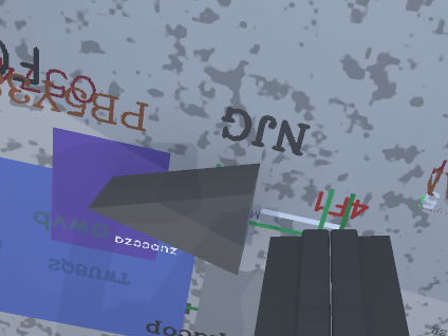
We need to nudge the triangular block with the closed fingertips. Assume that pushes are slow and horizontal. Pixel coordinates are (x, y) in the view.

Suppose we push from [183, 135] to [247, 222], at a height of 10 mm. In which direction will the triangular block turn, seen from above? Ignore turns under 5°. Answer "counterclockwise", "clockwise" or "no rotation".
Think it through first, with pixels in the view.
In the view, it goes mostly down.
The center of mass is at [200, 209].
The push's line passes right of the center of mass.
Pushing down, right of the center of mass, turns it clockwise.
Answer: clockwise
